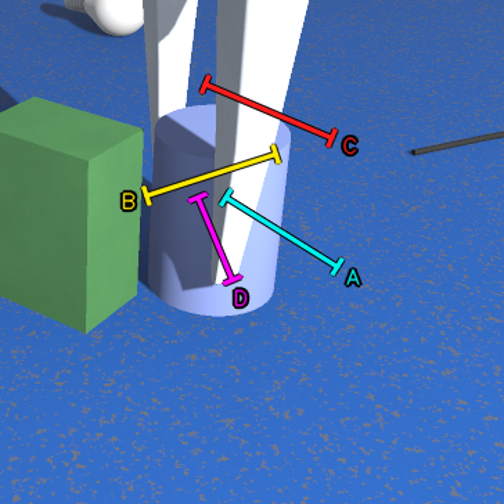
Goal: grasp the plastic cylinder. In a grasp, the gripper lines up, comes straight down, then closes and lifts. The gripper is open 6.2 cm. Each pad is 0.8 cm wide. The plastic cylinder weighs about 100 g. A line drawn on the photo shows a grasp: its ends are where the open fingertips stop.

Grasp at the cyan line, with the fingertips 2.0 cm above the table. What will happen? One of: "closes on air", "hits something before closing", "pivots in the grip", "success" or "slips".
slips
